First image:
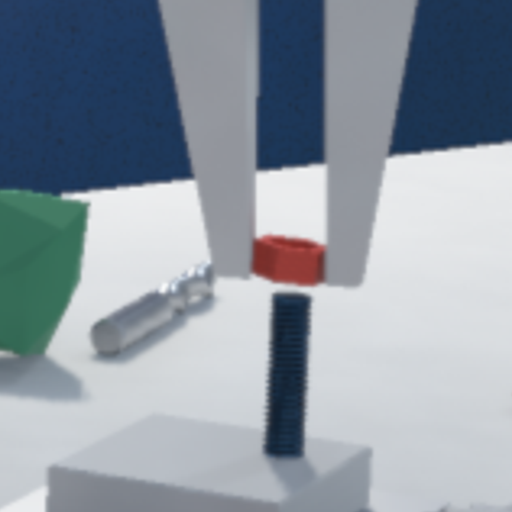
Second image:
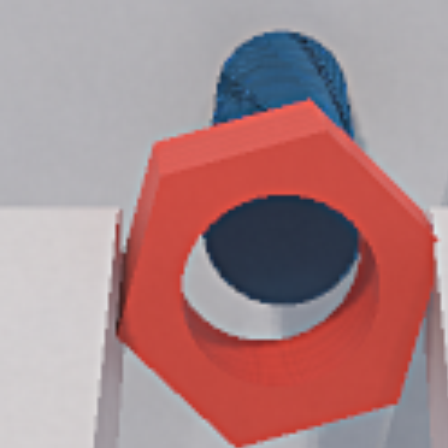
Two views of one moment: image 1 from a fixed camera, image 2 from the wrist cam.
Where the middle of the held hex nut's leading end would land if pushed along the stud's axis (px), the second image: (267, 231)
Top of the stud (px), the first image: (291, 295)
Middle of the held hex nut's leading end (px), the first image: (288, 278)
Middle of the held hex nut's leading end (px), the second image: (266, 250)
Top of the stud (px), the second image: (283, 229)
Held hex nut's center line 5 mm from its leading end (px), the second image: (277, 280)
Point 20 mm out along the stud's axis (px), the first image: (296, 191)
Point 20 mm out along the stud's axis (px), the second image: (284, 363)

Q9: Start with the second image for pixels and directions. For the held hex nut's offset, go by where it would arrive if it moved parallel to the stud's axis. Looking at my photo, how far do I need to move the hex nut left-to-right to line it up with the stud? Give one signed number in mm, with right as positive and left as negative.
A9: +0.8 mm

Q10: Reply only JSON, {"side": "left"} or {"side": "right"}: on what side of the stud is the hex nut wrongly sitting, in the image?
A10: {"side": "left"}

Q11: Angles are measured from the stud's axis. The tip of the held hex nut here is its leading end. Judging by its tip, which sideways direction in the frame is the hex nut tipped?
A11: Left

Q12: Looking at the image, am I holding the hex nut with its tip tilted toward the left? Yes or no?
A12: Yes
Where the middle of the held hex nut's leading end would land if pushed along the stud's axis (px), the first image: (287, 295)
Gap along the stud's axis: 3.3 mm
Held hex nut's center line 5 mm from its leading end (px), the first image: (292, 252)
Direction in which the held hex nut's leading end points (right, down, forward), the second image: [-0.09, -0.19, 0.98]
